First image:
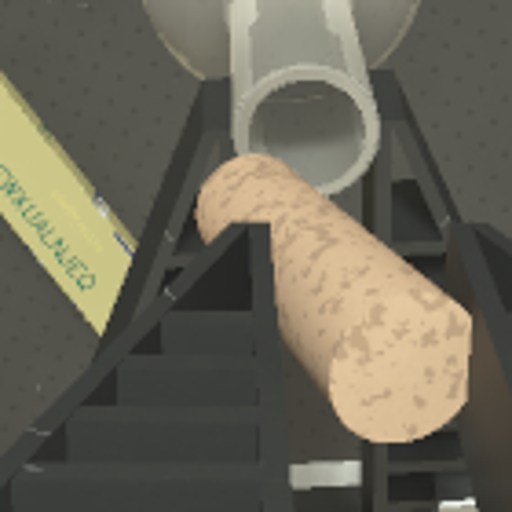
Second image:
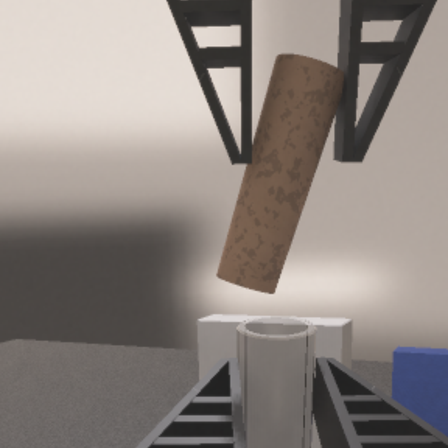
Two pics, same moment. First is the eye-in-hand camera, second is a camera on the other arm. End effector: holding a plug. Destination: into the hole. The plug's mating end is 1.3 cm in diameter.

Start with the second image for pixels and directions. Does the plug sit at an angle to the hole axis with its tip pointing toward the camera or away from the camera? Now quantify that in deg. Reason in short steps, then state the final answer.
If it were straight, the plug would be seen about 77° from end-on
It's seen about 84° from end-on
Its tail end leans 84 - 77 = 7° away from the camera, so its tip points toward the camera
=> toward, 7 deg
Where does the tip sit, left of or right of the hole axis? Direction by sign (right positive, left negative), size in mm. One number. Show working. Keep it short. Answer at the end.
Tip at [245, 284], hole at [276, 326]
Gap along the axis ≈ 10.1 mm
Pushed straight in, it lands at [245, 332]
Its miss has a component of 31.1 px left
Scale that way ≈ 4.77 px/mm
Offset = 31.1 / 4.77 = 6.5 mm
=> -6.5
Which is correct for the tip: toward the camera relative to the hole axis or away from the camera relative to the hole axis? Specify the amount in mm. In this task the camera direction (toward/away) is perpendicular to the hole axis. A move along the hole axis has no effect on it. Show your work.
The second image: tip at [245, 284], hole at [276, 326]
The first image: tip at [250, 208], hole at [306, 135]
Let g be the gap along the axis, d the offset away from the second image's camera, and s the offset to the right in the second image
s ≈ -6.5 mm
In the second image it looks 8.3 mm out along the axis: 0.96 g + 0.28 d + 0.01 s = 8.3
In the first image it looks 7.0 mm out along the axis: 0.39 g - 0.9 d + 0.16 s = 7.0
Solving: g = 10.0 mm, d = -4.6 mm
=> toward, 4.6 mm
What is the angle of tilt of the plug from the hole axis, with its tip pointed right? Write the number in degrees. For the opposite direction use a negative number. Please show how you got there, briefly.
Tip at [245, 284]
30 mm back along its center line: [292, 131]
If it were straight, that would be at [245, 123]
The difference has a component of 47.0 px right
At about 5.38 px/mm, that's 47.0 / 5.38 = 8.7 mm
Its tail end leans asin(8.7 / 30) = 17° that way, so its tip points left
=> -17
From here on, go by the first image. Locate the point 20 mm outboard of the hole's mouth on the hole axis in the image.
[317, 212]
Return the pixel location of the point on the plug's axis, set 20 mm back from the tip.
[315, 275]
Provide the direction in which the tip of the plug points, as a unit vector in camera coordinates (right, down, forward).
[-0.30, -0.34, 0.89]
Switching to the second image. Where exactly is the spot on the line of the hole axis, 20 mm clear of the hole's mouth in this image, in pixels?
[278, 230]
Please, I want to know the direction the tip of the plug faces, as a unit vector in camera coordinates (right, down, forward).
[-0.28, 0.93, 0.25]
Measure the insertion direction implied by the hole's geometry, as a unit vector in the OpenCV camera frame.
[0.02, 0.94, 0.35]
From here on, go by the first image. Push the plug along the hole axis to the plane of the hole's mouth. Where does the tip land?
[248, 170]
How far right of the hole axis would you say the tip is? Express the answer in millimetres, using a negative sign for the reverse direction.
-7.0
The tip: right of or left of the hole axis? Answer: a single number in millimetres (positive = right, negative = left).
-7.0
